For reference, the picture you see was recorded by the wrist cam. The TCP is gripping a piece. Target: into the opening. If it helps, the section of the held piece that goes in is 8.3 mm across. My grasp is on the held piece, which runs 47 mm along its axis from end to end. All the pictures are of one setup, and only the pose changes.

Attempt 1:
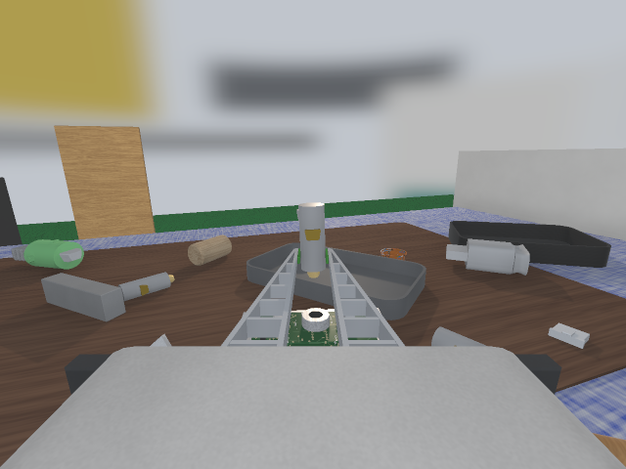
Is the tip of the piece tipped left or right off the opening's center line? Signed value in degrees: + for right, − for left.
1
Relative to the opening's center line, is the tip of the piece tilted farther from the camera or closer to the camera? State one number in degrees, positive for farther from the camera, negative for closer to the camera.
0
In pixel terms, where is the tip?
(313, 276)

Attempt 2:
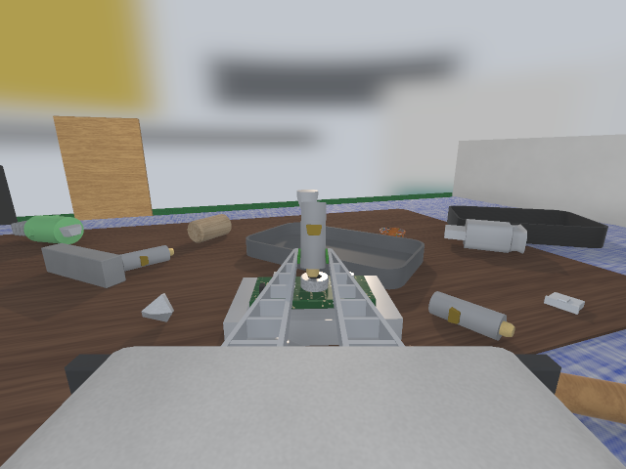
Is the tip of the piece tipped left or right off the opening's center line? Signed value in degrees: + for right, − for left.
-1
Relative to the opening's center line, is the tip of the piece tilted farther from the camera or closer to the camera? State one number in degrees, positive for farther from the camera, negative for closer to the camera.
-13
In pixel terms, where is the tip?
(312, 276)

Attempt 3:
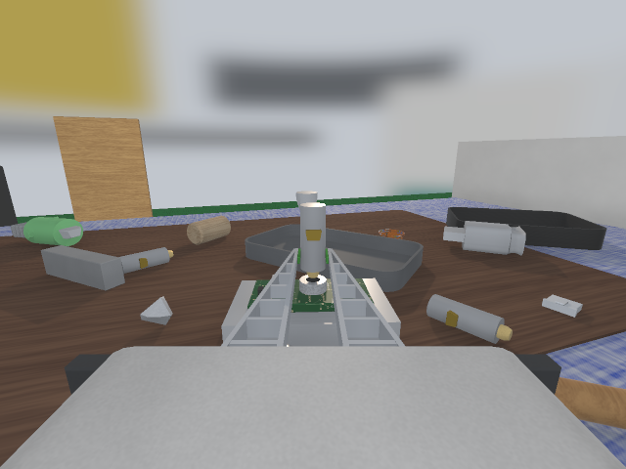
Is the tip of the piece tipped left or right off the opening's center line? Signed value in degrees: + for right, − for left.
0
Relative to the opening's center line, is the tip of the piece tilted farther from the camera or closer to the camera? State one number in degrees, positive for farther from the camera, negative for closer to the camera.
0
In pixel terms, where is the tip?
(313, 276)

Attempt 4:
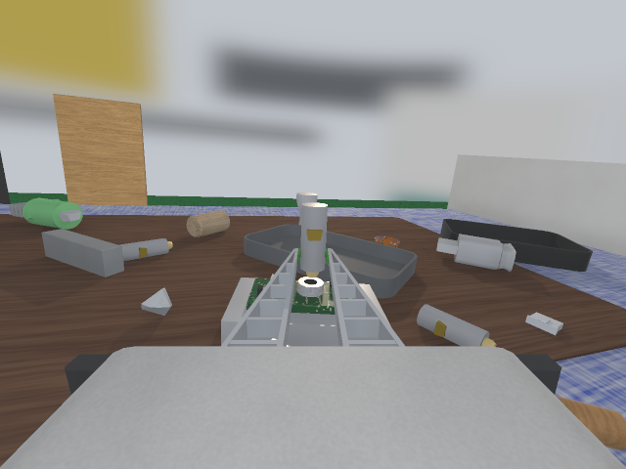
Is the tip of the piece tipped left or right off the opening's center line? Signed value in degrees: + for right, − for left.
3
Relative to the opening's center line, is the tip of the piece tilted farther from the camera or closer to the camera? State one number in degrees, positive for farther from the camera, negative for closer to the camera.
0
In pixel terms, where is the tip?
(312, 276)

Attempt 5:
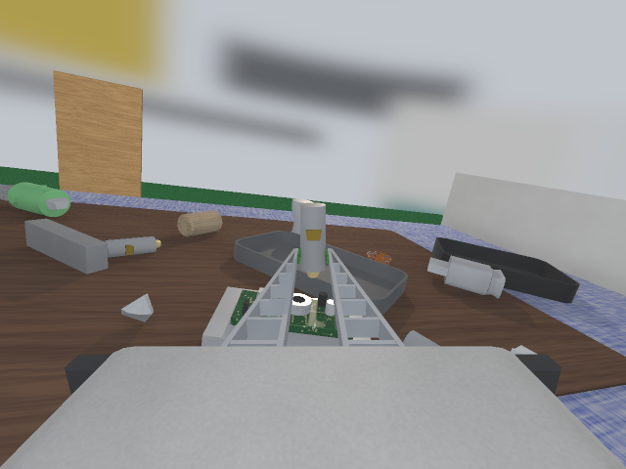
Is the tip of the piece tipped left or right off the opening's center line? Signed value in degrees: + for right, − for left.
10
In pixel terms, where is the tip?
(313, 276)

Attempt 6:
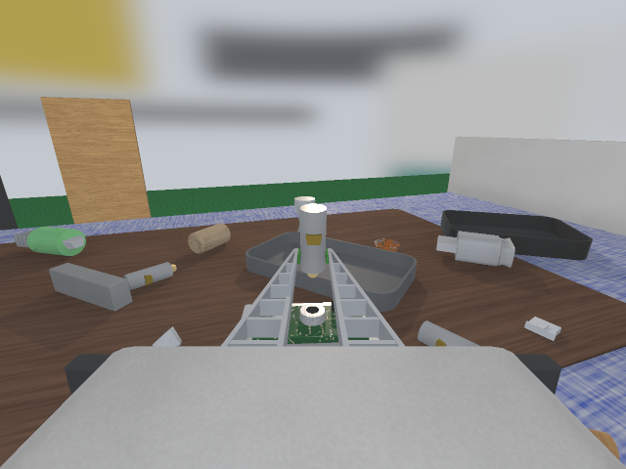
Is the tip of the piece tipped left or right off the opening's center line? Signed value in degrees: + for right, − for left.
0
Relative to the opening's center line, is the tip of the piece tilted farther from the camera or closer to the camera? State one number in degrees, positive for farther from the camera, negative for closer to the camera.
5
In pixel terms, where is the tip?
(312, 275)

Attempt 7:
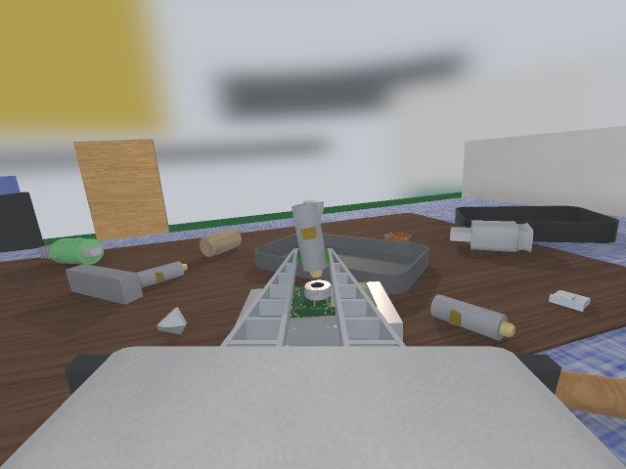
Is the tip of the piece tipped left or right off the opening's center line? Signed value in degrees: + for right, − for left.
6
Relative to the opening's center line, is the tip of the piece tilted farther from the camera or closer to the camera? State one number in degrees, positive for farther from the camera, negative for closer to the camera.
-3
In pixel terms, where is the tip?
(317, 275)

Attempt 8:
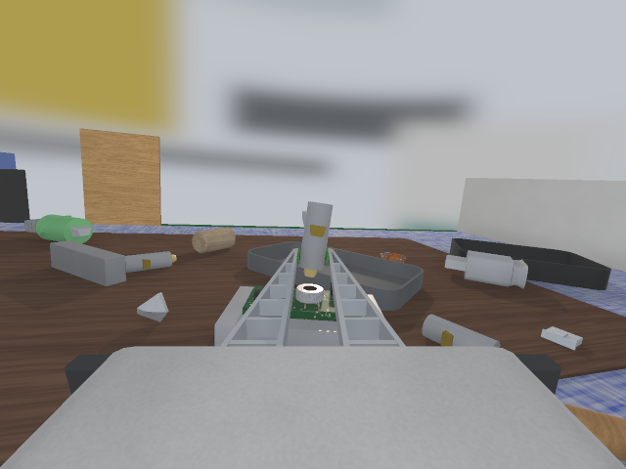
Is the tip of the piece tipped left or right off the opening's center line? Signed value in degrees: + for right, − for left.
-4
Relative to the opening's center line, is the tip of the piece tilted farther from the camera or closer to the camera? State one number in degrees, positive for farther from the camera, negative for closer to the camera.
-5
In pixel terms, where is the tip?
(309, 276)
